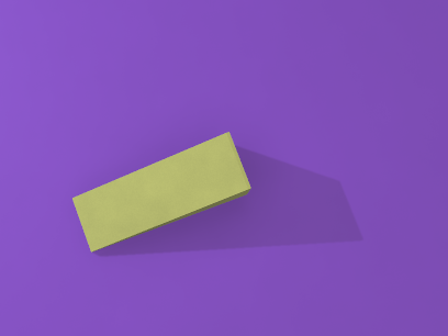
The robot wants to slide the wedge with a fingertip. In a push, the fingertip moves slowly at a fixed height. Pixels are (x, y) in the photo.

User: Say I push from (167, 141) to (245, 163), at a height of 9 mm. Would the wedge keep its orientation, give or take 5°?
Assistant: No
